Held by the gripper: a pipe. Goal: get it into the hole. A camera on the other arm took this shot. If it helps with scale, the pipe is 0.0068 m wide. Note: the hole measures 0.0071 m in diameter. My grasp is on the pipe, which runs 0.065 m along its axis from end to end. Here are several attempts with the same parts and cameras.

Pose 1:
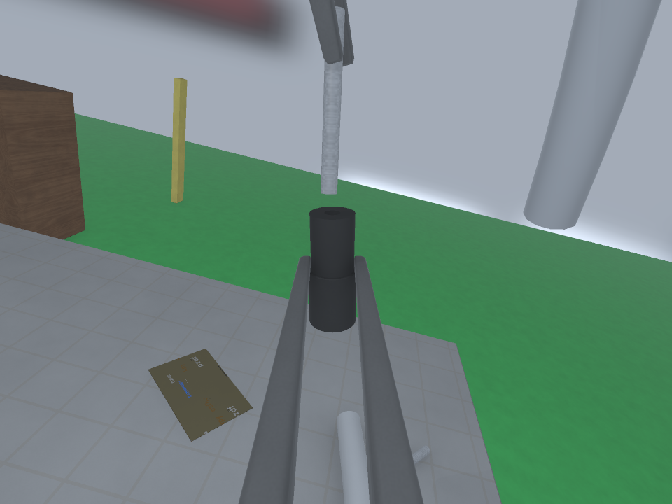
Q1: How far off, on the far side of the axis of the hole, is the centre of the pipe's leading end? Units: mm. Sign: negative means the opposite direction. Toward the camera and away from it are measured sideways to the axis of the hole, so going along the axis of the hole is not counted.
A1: -3.5
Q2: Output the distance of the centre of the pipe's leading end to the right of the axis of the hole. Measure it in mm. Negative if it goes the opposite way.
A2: -1.5
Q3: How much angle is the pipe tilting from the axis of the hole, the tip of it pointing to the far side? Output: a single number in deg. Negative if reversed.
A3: -6

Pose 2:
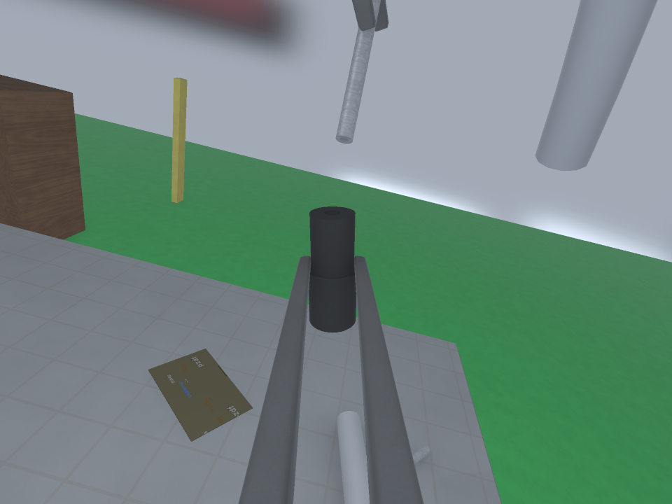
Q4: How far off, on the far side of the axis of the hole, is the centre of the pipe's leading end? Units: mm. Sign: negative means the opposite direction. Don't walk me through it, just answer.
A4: -2.0
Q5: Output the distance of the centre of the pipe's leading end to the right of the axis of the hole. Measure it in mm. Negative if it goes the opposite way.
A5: 4.7
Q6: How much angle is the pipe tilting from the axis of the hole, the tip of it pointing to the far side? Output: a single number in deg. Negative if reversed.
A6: -30

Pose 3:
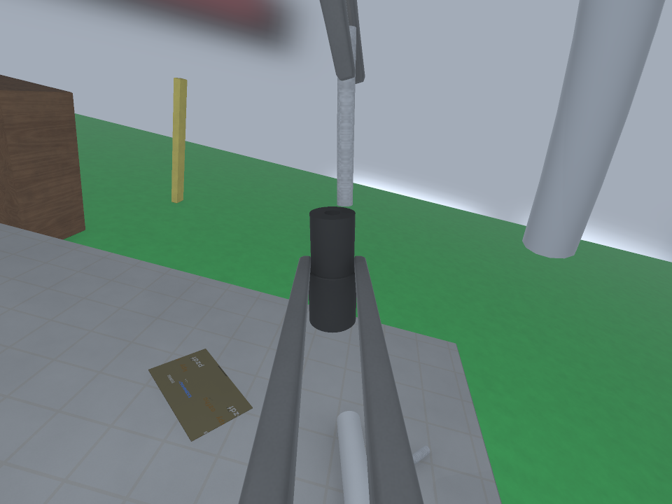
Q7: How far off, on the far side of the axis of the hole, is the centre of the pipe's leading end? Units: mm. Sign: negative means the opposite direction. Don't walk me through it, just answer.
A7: 1.8
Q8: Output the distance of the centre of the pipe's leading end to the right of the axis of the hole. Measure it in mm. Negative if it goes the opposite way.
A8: 5.3
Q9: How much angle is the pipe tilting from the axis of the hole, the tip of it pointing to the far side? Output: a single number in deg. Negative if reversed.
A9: 0

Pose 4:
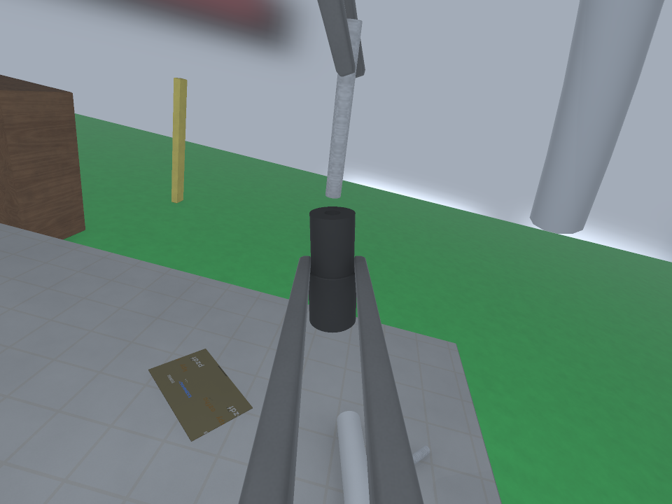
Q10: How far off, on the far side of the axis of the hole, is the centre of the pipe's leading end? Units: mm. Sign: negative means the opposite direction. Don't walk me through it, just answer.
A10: 6.8
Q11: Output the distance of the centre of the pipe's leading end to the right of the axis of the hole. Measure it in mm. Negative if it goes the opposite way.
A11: 0.3
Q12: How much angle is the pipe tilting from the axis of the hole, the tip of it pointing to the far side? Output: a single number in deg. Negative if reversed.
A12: 7
